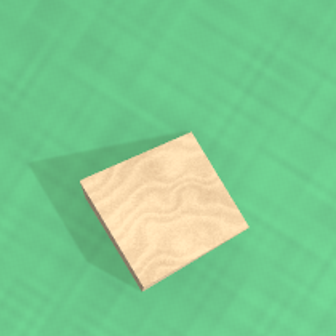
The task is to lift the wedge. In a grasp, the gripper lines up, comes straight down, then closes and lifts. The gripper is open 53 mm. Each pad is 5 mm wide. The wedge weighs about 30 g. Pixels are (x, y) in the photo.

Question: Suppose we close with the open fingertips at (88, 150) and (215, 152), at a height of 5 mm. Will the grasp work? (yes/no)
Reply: no
